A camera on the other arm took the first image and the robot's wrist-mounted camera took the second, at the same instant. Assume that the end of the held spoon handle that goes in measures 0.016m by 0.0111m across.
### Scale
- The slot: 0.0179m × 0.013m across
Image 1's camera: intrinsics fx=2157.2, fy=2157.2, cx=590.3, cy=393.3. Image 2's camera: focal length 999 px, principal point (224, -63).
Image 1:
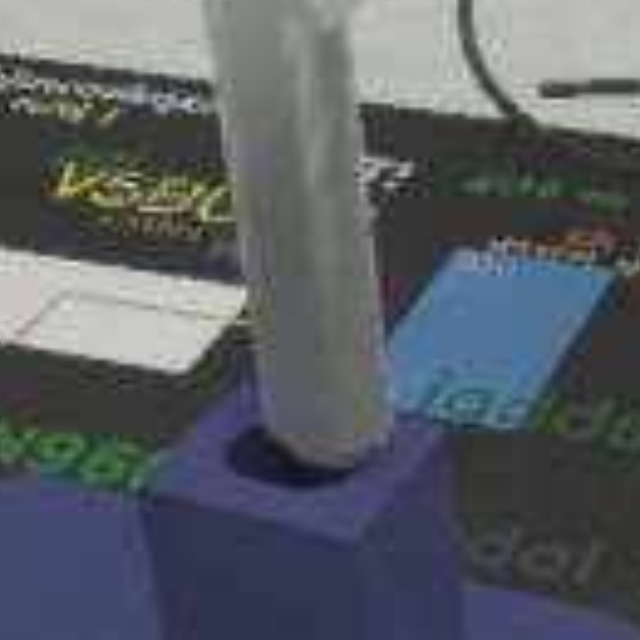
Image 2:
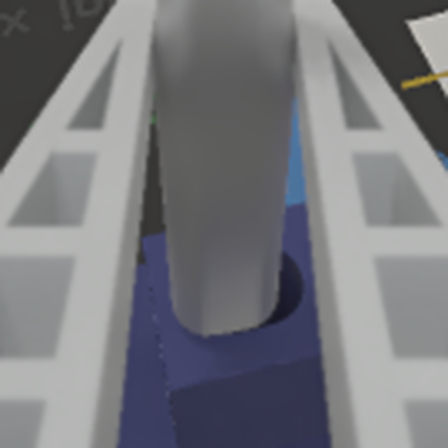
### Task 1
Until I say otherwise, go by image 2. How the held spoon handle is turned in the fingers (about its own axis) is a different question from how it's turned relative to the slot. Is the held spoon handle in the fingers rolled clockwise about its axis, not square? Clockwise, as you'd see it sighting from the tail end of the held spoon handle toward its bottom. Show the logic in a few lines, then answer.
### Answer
Across its bottom, its midline runs from (193, 312) to (255, 301)
Square in the fingers, that would run from (193, 307) to (255, 307)
So it's rolled about 10° counterclockwise
So: no

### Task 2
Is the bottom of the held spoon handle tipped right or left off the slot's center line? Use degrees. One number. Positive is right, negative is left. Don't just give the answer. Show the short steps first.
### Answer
Bottom at (224, 307)
50 mm back along its center line: (224, 125)
If it were straight, that would be at (216, 126)
The difference has a component of 8.6 px right
At about 8.45 px/mm, that's 8.6 / 8.45 = 1.0 mm
Its tail end leans asin(1.0 / 50) = 1° that way, so its bottom points left
So: -1

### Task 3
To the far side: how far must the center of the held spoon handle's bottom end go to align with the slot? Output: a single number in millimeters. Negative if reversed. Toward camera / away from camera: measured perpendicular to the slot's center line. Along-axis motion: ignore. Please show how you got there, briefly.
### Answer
Image 2: bottom at (224, 307), slot at (247, 287)
Image 1: bottom at (333, 449), slot at (294, 454)
Let g be the gap along the axis, d the offset away from image 2's camera, and s the offset to the right in image 2
s ≈ -3.6 mm
In image 2 it looks -2.8 mm out along the axis: 0.41 g + 0.91 d + 0.02 s = -2.8
In image 1 it looks 0.0 mm out along the axis: 0.82 g - 0.41 d + 0.4 s = 0.0
Solving: g = 0.2 mm, d = -3.1 mm
So: 3.1

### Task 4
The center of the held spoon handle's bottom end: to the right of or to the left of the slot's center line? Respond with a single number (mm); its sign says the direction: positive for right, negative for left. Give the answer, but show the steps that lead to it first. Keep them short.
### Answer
Bottom at (224, 307), slot at (247, 287)
Gap along the axis ≈ 0.2 mm
Pushed straight in, it lands at (224, 307)
Its miss has a component of 22.9 px left
Scale that way ≈ 6.42 px/mm
Offset = 22.9 / 6.42 = 3.6 mm
So: -3.6

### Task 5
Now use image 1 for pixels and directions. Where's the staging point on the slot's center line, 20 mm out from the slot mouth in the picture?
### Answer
(277, 313)

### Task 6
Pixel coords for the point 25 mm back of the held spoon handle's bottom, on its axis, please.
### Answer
(309, 271)

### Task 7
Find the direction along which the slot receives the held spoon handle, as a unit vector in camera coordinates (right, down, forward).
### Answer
[0.02, 0.83, 0.56]

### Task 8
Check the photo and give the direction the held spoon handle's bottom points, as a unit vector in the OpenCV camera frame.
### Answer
[0.04, 0.84, 0.55]

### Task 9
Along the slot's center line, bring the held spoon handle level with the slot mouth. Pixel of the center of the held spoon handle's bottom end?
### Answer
(333, 450)

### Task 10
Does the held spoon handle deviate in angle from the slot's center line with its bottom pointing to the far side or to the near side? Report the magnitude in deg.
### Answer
1° to the near side

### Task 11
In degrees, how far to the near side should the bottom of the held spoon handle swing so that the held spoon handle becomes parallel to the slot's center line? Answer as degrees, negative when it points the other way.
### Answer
-1
